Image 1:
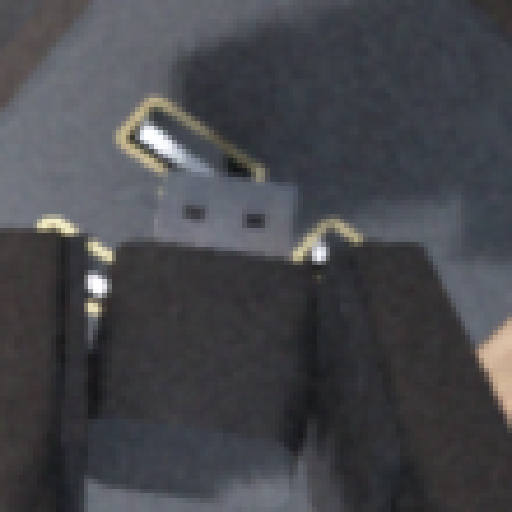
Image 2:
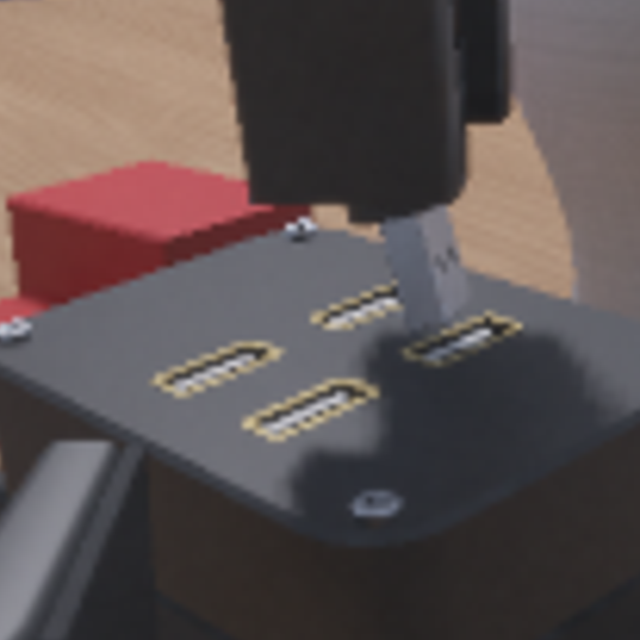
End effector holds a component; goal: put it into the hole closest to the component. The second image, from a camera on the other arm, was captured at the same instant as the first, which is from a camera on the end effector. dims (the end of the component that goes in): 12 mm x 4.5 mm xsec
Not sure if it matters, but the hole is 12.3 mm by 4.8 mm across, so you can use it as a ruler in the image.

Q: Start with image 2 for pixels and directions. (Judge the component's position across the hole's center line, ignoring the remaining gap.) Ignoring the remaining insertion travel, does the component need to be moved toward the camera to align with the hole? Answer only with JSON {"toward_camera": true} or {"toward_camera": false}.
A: {"toward_camera": false}
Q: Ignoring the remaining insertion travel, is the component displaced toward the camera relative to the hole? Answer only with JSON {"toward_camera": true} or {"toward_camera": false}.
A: {"toward_camera": true}
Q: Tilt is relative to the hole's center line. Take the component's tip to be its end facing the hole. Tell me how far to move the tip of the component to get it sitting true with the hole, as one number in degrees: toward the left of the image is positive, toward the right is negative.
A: 11°
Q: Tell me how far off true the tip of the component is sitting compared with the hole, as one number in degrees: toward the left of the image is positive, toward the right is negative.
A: -11°
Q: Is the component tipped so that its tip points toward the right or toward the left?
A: Its tip points toward the right.
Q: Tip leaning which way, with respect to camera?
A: Toward the camera.
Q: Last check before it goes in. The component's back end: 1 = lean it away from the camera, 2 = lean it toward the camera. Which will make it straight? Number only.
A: 2
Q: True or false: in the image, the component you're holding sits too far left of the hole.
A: True
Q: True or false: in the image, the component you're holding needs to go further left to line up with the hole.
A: False
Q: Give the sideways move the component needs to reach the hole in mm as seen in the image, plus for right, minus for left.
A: +2 mm
